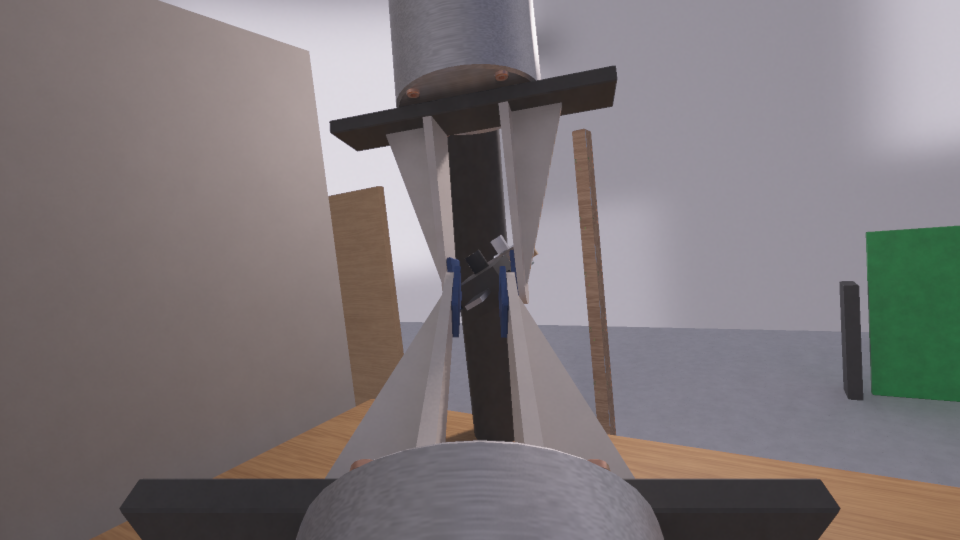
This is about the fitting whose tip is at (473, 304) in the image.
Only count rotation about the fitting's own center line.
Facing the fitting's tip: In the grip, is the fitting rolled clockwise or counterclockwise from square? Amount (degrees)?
26° counterclockwise
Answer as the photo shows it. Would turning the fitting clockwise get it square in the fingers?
Yes
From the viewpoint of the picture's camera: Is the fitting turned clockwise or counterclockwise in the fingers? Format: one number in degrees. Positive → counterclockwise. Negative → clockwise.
26
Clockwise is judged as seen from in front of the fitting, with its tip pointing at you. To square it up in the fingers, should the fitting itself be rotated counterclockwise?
No
